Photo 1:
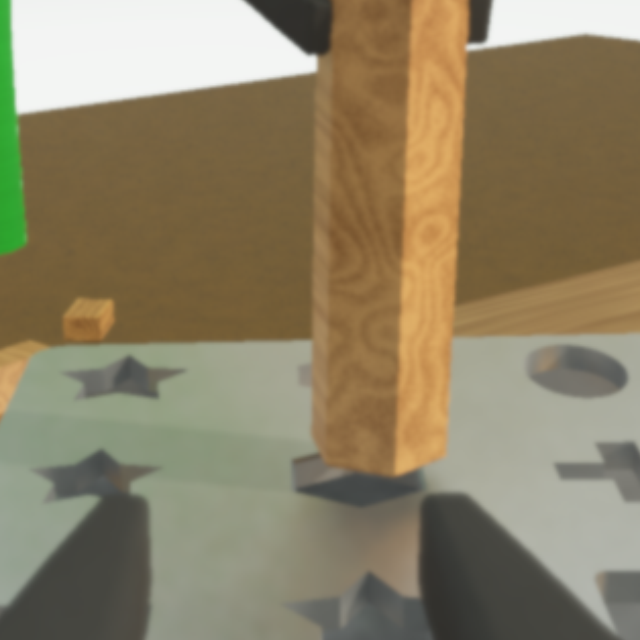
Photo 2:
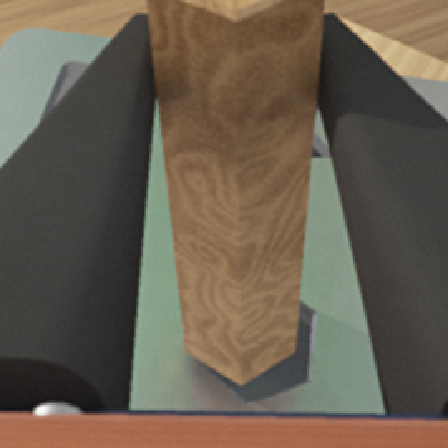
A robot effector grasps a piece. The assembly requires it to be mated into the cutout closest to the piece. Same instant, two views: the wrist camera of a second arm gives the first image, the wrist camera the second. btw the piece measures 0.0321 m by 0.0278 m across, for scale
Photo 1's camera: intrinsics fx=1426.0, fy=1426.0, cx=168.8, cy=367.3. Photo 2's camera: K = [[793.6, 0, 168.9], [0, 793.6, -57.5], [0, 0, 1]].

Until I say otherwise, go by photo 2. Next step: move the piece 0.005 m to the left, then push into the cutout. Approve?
Not yet. That move goes the wrong way. Turn the piece 10° clockwise, as seen from its rear end. Move the piece 0.005 m to the right. Then guide it straight in.
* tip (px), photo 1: [377, 449]
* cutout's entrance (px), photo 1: [357, 474]
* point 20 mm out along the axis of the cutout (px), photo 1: [357, 394]
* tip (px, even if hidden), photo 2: [238, 321]
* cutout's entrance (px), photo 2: [255, 334]
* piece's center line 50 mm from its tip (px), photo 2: [237, 214]
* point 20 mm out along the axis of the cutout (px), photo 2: [258, 298]
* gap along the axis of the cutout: 0.006 m
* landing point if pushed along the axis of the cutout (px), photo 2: [238, 332]
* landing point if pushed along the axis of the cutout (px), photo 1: [377, 473]
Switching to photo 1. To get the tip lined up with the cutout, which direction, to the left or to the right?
left
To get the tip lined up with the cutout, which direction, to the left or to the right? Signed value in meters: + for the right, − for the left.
-0.005
